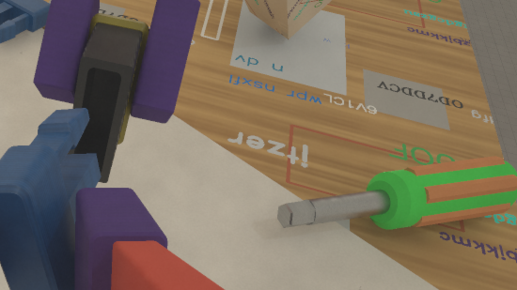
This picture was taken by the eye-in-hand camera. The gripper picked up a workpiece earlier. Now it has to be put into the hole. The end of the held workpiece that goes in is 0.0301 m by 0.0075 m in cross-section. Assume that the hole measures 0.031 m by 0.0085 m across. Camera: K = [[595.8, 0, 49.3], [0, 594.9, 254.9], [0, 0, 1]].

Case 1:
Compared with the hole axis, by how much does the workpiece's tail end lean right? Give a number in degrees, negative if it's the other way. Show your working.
Leading end at (83, 164)
30 mm back along its center line: (34, 247)
If it were straight, that would be at (54, 252)
The difference has a component of 21.3 px left
At about 5.3 px/mm, that's 21.3 / 5.3 = 4.0 mm
Its tail end leans asin(4.0 / 30) = 8° that way, so its leading end points right
=> -8

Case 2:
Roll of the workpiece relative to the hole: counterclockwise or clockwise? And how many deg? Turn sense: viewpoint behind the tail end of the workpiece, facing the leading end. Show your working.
Across its leading end, its midline runs from (67, 164) to (99, 164)
Matched to the hole, that would run from (67, 159) to (99, 169)
So it's rolled about 21° counterclockwise
=> 21° counterclockwise

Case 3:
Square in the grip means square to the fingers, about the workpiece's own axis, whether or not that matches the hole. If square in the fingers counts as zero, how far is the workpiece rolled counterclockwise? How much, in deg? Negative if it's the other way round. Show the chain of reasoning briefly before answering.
Across its leading end, its midline runs from (67, 164) to (99, 164)
Square in the fingers, that would run from (67, 161) to (99, 167)
So it's rolled about 15° counterclockwise
=> 15

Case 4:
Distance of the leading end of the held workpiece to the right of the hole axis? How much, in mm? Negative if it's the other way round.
0.3

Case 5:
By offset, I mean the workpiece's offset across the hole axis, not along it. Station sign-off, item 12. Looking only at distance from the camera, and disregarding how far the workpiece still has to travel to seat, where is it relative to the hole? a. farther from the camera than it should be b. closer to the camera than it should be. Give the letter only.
b

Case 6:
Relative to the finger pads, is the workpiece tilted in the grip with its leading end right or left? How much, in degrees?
22° right

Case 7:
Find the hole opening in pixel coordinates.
(95, 124)

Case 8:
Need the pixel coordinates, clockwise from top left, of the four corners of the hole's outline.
(88, 66), (122, 73), (100, 175), (71, 168)

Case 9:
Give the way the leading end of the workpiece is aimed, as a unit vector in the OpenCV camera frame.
[0.35, -0.63, 0.70]

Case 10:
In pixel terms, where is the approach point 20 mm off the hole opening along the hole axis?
(81, 167)

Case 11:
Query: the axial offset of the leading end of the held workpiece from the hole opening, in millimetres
26.8

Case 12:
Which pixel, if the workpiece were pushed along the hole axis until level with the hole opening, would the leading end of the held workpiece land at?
(102, 106)
